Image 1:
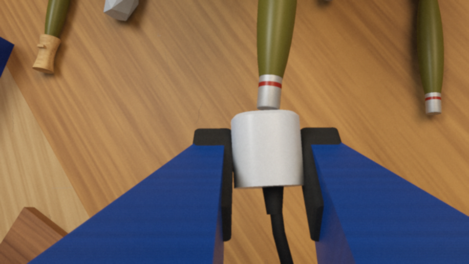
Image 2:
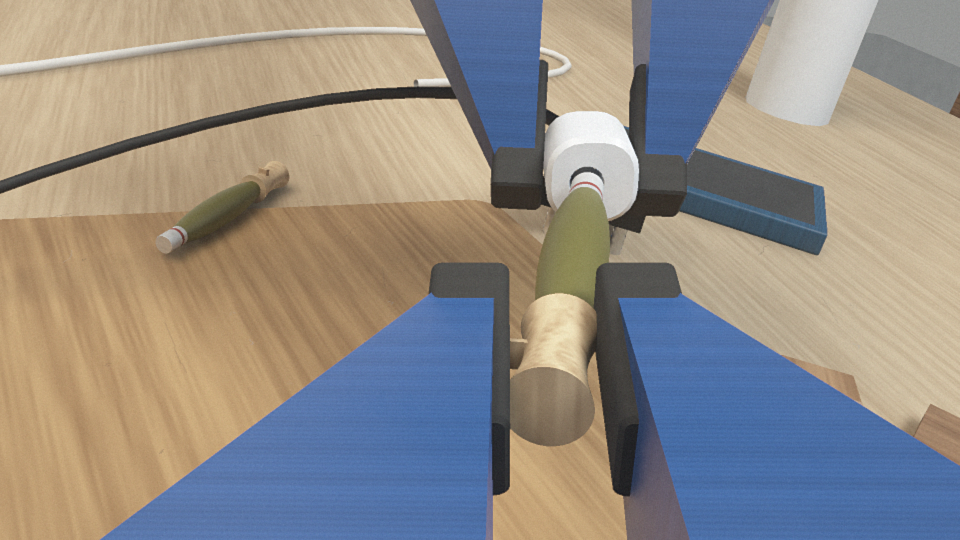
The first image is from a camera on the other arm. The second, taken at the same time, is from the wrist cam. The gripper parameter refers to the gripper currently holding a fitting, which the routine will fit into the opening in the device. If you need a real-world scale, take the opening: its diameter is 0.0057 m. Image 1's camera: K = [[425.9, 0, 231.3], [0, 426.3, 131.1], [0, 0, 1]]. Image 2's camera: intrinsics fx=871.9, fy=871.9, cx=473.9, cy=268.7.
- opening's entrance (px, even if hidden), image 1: [268, 116]
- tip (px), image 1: [268, 109]
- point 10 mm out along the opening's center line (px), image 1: [265, 74]
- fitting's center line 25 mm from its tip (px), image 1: [276, 7]
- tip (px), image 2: [587, 187]
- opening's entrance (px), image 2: [586, 183]
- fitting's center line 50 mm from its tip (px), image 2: [559, 337]
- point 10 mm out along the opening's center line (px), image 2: [591, 205]
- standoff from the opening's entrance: 1.8 mm
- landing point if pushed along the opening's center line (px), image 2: [586, 183]
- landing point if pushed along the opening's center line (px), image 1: [268, 116]
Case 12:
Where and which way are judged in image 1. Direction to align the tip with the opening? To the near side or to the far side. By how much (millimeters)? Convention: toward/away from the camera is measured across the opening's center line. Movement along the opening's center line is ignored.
0.0 mm
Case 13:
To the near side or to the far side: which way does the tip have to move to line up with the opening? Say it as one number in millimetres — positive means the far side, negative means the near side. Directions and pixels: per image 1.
0.0
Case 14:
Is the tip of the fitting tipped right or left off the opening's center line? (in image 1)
left
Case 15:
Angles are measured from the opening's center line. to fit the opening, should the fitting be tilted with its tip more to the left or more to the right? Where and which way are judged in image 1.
right
